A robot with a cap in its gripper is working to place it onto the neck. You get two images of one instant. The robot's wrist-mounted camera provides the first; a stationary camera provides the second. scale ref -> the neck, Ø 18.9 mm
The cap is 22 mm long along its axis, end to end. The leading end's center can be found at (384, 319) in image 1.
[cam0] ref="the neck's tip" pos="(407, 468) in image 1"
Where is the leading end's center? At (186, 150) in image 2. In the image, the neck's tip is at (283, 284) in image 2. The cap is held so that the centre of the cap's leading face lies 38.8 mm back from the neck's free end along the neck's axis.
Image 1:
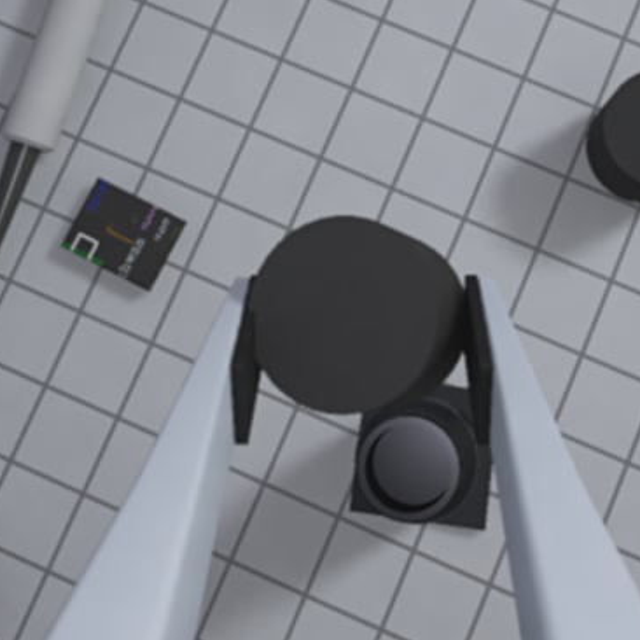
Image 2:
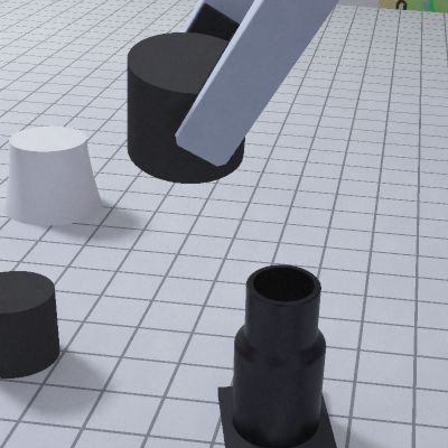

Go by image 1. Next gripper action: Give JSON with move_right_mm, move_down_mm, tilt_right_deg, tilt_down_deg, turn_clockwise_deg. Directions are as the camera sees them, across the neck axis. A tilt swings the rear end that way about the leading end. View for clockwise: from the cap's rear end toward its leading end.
{"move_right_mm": 0.3, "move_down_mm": 24.5, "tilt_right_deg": 9, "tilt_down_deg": -1, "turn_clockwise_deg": 0}

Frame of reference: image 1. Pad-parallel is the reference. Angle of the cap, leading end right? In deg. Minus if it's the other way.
14.9
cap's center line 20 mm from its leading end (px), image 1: (345, 314)
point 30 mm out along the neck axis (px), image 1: (392, 484)
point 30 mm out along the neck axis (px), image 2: (290, 177)
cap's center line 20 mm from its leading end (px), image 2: (189, 70)
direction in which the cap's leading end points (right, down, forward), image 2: [-0.13, 0.76, 0.64]
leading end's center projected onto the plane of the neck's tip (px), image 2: (187, 295)
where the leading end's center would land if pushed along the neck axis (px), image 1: (405, 330)

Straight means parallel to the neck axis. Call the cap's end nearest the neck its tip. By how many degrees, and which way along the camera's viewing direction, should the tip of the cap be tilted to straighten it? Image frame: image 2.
8.3° toward the camera

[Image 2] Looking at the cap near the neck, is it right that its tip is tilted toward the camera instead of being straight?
No

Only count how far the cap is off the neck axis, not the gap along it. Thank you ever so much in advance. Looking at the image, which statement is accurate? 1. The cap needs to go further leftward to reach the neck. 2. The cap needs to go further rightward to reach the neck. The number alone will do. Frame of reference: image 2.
2

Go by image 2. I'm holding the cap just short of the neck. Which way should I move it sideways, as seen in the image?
Right.
